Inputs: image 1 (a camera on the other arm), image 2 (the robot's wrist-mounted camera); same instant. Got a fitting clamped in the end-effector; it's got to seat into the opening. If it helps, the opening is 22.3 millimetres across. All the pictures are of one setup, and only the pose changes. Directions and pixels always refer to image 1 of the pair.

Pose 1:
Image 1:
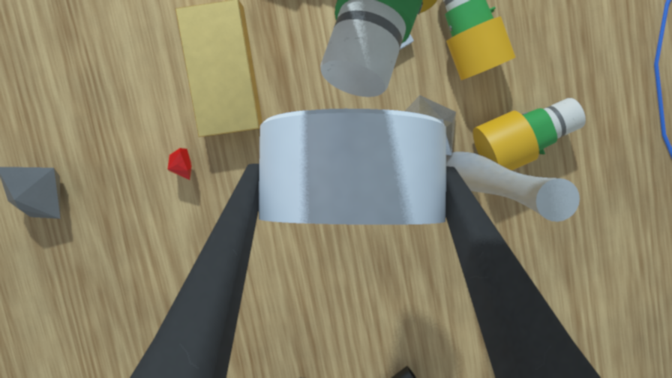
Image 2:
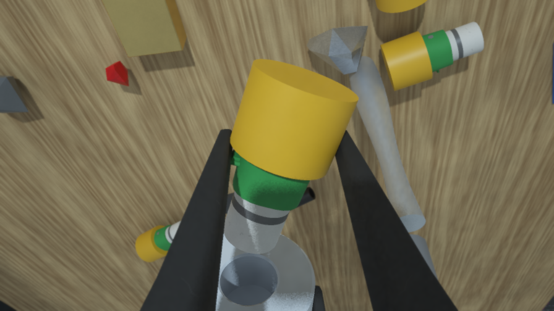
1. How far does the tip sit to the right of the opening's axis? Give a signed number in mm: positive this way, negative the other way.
-0.1
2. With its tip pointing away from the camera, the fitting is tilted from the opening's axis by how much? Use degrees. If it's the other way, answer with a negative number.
-13
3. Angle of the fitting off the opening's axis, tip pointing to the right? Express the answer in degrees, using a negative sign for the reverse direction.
-17

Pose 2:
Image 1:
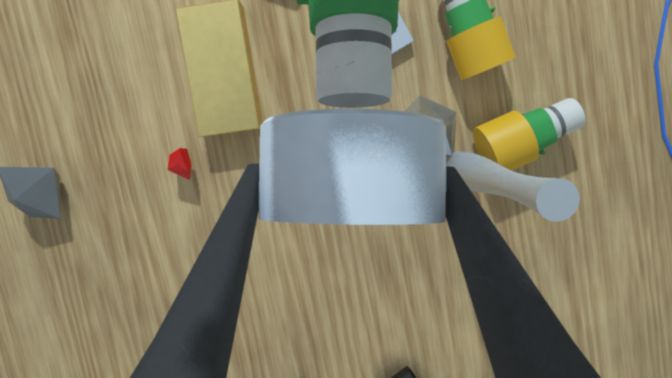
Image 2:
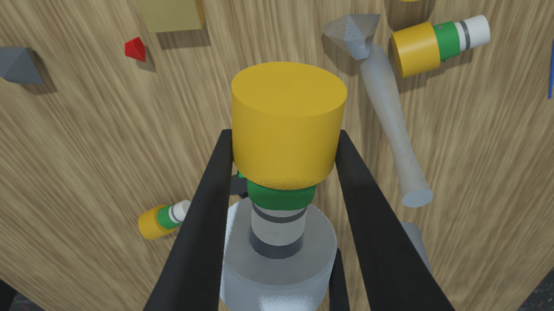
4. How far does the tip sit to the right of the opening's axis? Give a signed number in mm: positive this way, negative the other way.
0.2
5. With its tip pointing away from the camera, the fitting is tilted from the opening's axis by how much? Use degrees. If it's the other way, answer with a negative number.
0
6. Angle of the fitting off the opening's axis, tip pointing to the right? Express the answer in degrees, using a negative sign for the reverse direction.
1

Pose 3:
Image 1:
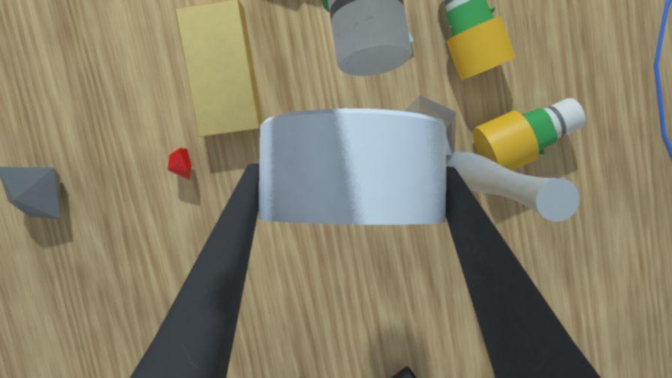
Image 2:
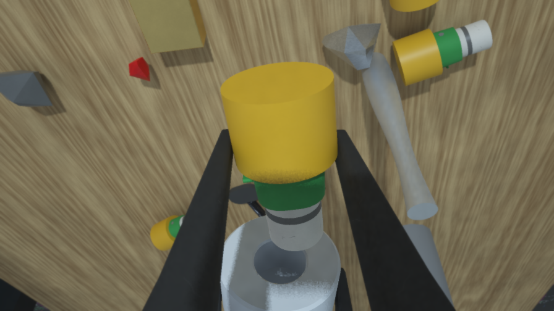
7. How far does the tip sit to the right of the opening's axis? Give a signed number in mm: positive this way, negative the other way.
5.9
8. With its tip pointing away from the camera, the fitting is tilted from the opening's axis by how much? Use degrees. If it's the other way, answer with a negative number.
-6
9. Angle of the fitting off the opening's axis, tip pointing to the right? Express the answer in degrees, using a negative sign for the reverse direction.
9

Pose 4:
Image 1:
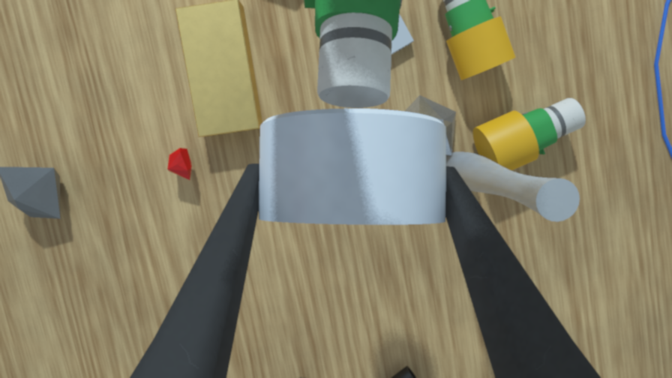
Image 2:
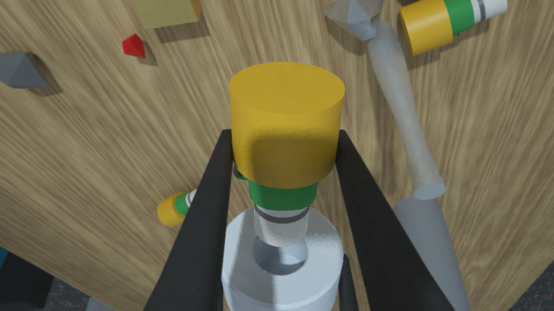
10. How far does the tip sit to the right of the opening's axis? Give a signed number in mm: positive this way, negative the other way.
0.0
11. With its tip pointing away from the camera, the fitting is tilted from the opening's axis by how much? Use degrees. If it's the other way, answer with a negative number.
-6
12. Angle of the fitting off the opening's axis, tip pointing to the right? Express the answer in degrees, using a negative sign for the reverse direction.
-2
